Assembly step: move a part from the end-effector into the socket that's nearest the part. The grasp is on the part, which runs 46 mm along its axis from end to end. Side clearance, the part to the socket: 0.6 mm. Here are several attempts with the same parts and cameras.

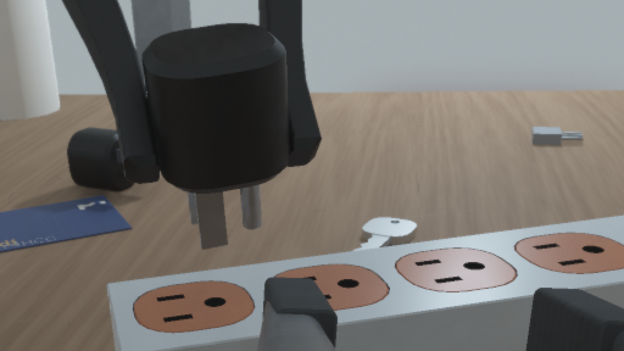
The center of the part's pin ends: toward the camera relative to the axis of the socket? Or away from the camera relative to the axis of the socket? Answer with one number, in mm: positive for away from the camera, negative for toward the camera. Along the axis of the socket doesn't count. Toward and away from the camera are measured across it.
-6.2
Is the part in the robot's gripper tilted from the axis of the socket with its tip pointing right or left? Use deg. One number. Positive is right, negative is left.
2
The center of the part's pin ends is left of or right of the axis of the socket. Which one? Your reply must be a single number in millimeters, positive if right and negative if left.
10.4
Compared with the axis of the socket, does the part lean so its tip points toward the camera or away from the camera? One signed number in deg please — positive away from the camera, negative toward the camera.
9
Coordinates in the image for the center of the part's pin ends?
[229, 230]
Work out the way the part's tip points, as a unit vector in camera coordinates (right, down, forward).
[0.09, 0.80, 0.60]

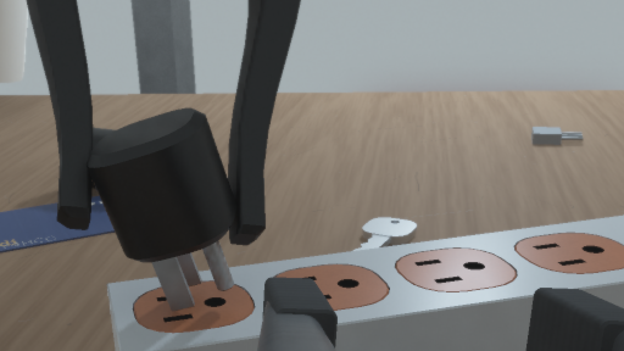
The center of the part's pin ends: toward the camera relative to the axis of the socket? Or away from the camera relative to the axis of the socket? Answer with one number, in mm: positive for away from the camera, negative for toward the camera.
1.7
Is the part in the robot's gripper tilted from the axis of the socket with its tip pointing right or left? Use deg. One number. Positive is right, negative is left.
16
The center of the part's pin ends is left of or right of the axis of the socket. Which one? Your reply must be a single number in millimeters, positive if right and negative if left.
3.5
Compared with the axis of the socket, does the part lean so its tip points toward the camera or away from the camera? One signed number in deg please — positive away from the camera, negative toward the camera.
0
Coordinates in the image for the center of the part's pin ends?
[205, 292]
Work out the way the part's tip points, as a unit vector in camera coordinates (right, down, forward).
[0.32, 0.83, 0.45]

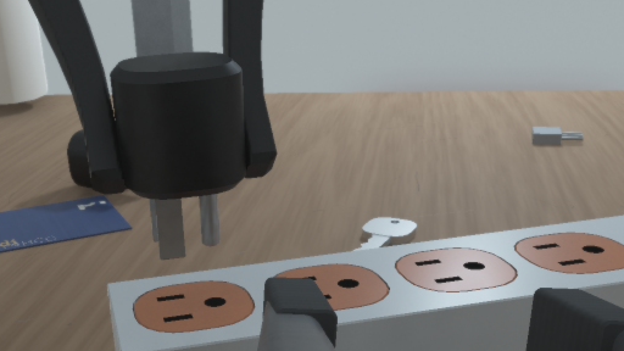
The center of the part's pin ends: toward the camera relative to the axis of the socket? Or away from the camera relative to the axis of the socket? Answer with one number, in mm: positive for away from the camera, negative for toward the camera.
0.0
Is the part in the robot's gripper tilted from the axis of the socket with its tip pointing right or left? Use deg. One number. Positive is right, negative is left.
0
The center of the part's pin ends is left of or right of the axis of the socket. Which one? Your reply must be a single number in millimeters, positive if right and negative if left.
0.0
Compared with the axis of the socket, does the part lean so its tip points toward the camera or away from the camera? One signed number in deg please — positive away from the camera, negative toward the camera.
0
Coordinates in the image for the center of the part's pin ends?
[188, 246]
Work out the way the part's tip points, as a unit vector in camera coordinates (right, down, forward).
[0.05, 0.89, 0.46]

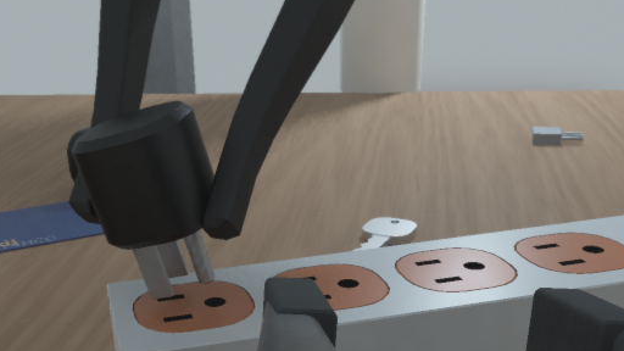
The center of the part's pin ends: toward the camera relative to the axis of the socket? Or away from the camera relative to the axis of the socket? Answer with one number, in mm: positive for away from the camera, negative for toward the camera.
5.7
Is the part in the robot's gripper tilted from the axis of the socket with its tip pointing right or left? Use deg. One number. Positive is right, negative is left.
14
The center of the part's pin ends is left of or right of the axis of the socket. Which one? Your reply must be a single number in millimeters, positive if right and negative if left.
-0.9
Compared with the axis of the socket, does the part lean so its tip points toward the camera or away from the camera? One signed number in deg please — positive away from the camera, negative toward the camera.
-2
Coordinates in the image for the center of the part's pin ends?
[188, 283]
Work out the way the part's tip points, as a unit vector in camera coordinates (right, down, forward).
[0.30, 0.86, 0.42]

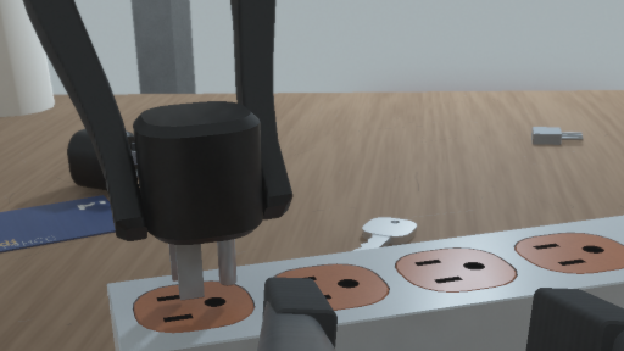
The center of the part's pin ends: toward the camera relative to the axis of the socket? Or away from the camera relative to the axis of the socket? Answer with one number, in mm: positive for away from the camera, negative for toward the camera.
2.3
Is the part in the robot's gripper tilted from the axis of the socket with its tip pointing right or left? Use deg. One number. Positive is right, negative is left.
0
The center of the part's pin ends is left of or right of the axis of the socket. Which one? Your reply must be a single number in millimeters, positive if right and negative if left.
3.9
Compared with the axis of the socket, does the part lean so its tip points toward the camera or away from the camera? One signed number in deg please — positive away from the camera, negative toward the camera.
0
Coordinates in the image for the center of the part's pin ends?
[206, 286]
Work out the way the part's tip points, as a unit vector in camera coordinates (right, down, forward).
[0.05, 0.89, 0.46]

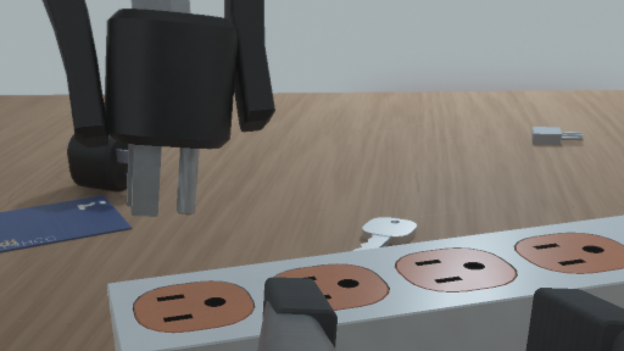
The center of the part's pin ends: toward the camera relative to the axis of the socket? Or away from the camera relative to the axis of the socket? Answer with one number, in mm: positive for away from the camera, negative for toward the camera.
-1.7
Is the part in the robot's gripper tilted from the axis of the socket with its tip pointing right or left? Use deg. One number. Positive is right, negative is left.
-8
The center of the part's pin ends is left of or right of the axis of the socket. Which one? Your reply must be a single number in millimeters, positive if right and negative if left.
-5.9
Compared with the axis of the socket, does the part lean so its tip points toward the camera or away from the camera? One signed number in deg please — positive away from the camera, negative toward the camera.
-10
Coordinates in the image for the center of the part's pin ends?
[162, 212]
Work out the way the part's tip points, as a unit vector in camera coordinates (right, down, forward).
[-0.08, 0.95, 0.30]

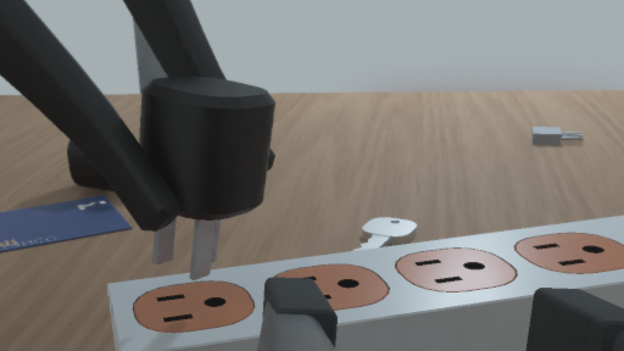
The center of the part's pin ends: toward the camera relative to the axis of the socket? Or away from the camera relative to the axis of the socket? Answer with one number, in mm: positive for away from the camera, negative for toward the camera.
1.6
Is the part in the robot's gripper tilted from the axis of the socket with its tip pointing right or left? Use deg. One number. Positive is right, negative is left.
-9
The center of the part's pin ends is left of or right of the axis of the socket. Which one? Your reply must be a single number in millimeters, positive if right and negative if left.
0.9
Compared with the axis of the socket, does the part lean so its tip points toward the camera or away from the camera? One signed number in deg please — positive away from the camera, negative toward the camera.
-1
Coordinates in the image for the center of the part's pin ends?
[193, 265]
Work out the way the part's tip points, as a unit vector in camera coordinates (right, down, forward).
[-0.10, 0.90, 0.43]

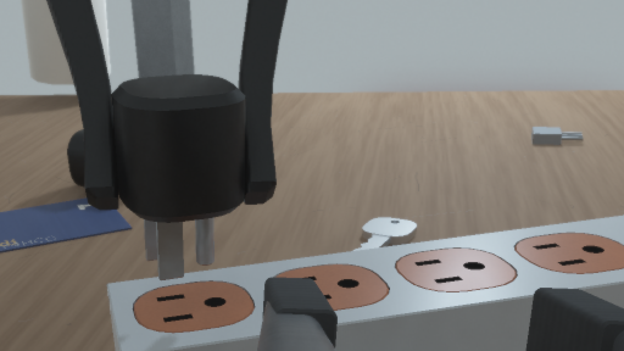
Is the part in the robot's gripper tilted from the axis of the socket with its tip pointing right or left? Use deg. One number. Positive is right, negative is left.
-3
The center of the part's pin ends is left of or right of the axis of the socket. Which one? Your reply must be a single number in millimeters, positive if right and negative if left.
-1.7
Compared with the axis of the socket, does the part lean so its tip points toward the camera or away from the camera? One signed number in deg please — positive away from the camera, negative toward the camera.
1
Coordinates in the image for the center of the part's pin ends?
[183, 265]
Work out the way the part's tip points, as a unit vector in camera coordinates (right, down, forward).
[0.00, 0.88, 0.48]
